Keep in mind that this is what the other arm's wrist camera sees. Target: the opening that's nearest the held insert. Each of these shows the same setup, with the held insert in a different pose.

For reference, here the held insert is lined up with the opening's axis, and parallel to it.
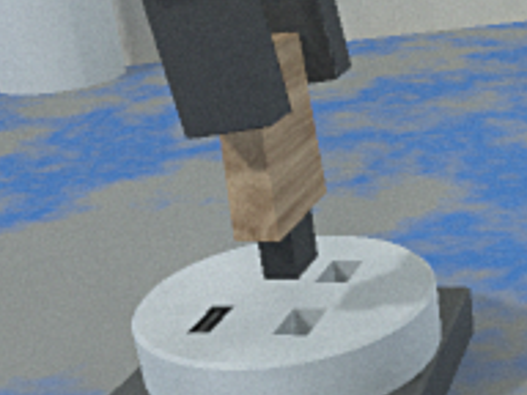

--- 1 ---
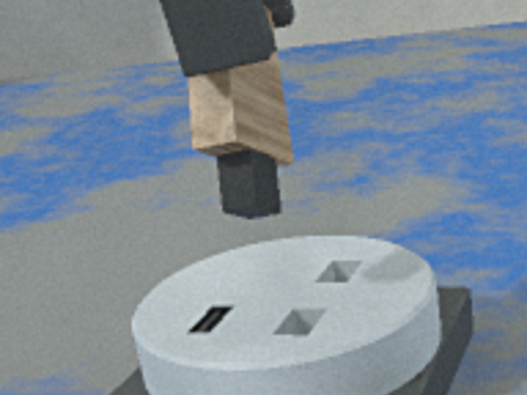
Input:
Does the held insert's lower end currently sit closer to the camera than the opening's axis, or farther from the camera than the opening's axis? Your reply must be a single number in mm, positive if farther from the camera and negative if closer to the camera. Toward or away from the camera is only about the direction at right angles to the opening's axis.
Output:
+2.9
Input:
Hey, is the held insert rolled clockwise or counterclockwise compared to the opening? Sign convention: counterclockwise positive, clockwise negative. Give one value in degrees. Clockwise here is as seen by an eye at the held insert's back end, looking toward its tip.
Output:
+1
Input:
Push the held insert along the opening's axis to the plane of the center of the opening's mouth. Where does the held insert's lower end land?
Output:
[271, 320]

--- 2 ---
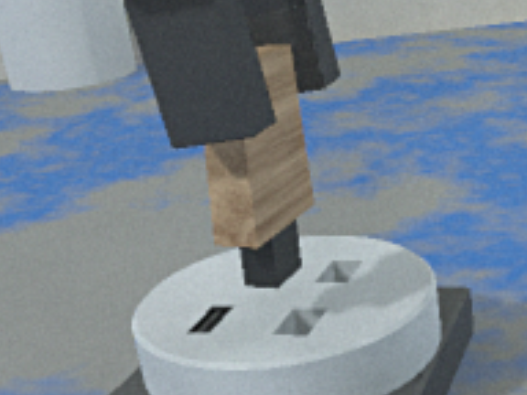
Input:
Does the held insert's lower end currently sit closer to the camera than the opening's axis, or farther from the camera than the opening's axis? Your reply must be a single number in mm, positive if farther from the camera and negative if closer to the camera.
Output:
+1.7
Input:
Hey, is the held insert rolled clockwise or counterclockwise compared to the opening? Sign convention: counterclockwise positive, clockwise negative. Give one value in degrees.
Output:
-3
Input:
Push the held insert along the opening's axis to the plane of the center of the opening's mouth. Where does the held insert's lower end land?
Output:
[281, 320]
